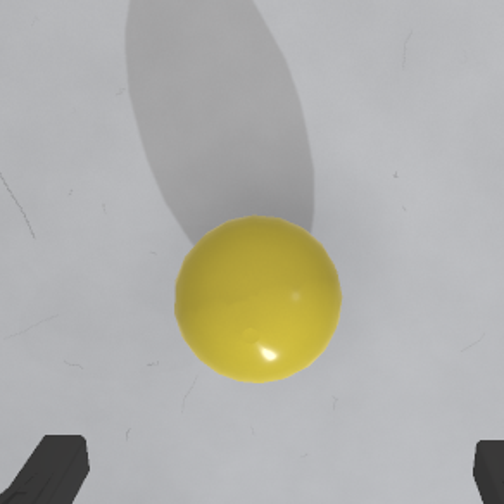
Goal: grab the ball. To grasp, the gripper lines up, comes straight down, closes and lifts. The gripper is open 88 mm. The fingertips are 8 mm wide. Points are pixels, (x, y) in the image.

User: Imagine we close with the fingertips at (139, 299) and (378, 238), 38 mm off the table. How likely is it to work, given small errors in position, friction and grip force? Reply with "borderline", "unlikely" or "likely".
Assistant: borderline
